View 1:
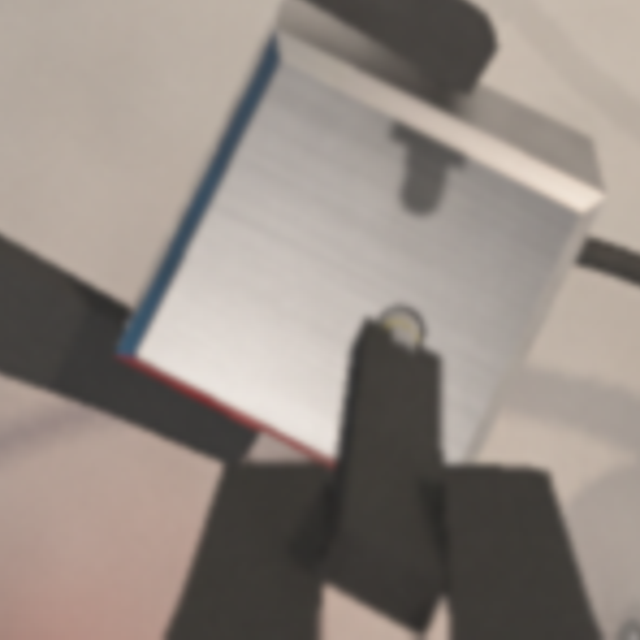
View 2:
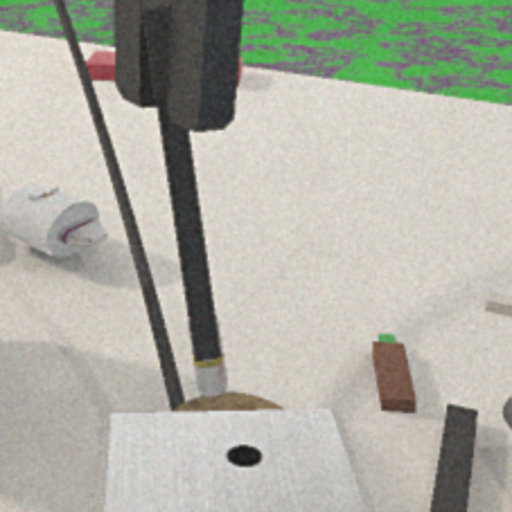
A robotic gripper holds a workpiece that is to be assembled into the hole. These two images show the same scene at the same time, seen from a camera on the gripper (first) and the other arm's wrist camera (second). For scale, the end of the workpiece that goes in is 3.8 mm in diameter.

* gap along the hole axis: 10.5 mm

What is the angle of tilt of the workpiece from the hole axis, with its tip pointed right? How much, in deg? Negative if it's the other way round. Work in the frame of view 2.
8

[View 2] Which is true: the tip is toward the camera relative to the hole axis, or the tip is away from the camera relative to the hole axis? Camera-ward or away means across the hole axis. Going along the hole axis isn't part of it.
toward

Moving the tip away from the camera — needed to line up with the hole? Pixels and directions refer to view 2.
yes
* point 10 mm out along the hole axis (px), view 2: (246, 381)
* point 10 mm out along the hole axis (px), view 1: (396, 387)
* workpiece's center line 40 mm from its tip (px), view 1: (385, 524)
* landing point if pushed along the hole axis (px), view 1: (399, 277)
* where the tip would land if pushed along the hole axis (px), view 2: (211, 467)
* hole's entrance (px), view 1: (399, 331)
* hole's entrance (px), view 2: (244, 455)

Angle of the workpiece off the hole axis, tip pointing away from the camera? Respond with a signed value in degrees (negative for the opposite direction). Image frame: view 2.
5
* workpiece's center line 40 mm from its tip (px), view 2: (166, 73)
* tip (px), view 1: (397, 332)
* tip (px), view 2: (212, 387)

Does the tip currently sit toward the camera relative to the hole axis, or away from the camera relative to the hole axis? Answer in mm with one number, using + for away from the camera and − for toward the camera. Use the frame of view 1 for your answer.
-4.8

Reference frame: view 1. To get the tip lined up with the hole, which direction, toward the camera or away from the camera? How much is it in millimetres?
away, 4.8 mm
